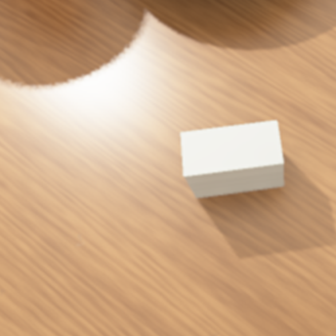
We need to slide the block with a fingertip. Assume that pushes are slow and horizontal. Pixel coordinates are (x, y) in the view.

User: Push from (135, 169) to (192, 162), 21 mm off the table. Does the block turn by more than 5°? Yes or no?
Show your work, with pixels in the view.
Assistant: In the view, it goes mostly right.
The center of mass is at (234, 160). Projected to the push's height, it's at (233, 156).
The push's line passes through the center of mass.
Pushing right, through the center of mass, slides it with almost no turn.
Answer: No
